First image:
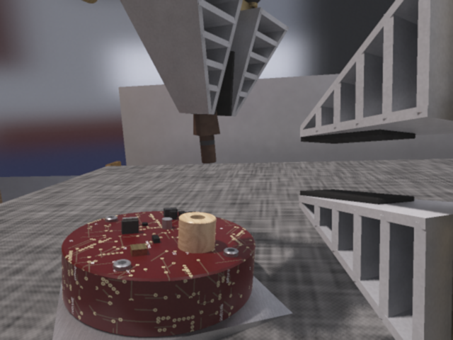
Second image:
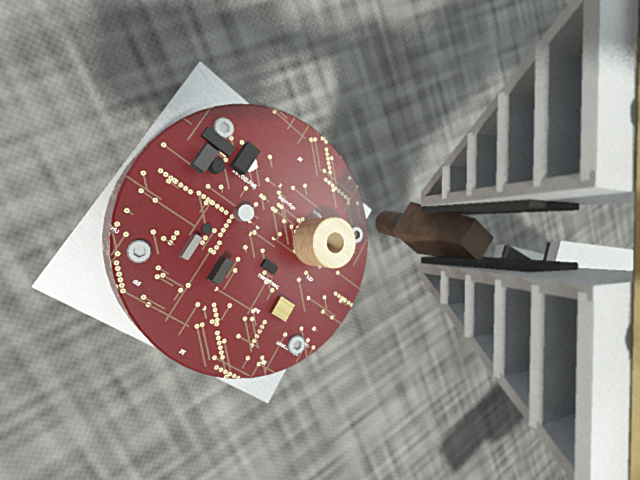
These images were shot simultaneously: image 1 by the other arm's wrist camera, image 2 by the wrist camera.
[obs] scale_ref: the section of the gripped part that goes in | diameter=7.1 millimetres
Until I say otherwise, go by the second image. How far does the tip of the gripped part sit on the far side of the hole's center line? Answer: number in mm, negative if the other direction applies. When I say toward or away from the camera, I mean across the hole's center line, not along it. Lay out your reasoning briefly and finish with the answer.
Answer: The second image: tip at (384, 222), hole at (335, 242)
The first image: tip at (209, 162), hole at (197, 217)
Let g be the gap along the axis, d the offset away from the second image's camera, and s the offset downward in the second image
s ≈ -6.6 mm
In the second image it looks 14.3 mm out along the axis: 0.55 g + 0.83 d + 0.03 s = 14.3
In the first image it looks 26.3 mm out along the axis: 0.96 g - 0.18 d - 0.23 s = 26.3
Solving: g = 25.9 mm, d = 0.3 mm
Answer: 0.3

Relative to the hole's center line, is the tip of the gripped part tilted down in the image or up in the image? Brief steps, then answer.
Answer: Tip at (384, 222)
30 mm back along its center line: (459, 236)
If it were straight, that would be at (466, 220)
The difference has a component of 16.8 px down in the image
At about 4.24 px/mm, that's 16.8 / 4.24 = 4.0 mm
Its back end leans asin(4.0 / 30) = 8° that way, so its tip points up in the image
Answer: Up

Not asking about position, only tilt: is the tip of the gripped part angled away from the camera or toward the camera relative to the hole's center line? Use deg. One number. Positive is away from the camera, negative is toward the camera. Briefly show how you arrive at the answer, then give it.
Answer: If it were straight, the gripped part would be seen about 40° from end-on
It's seen about 36° from end-on
Its back end leans 40 - 36 = 4° toward the camera, so its tip points away from the camera
Answer: 4

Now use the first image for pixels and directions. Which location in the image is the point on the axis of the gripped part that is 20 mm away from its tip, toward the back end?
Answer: (205, 120)

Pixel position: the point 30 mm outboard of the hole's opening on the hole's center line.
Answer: (200, 154)

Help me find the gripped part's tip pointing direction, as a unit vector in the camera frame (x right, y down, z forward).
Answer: [0.08, 0.97, 0.21]

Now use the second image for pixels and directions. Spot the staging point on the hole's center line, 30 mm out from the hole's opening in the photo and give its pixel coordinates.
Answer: (393, 245)

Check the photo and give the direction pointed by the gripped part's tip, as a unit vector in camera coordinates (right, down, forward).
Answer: [-0.45, -0.15, 0.88]

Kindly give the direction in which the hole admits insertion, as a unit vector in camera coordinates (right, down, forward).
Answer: [-0.52, -0.02, 0.85]

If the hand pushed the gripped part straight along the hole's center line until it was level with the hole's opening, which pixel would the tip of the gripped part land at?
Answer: (336, 223)

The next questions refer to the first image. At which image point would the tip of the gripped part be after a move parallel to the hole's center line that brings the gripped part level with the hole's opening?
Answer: (206, 214)

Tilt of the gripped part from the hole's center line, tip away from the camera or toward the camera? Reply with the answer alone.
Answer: Away
